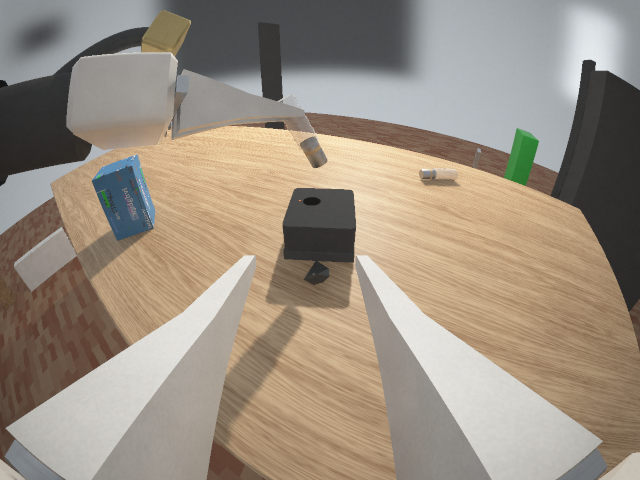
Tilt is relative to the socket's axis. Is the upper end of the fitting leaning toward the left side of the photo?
Yes
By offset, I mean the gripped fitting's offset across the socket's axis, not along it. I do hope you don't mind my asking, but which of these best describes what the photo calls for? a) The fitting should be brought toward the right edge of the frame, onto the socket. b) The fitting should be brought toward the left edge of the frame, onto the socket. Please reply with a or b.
b
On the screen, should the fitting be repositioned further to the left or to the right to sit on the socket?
It should be repositioned further to the left.
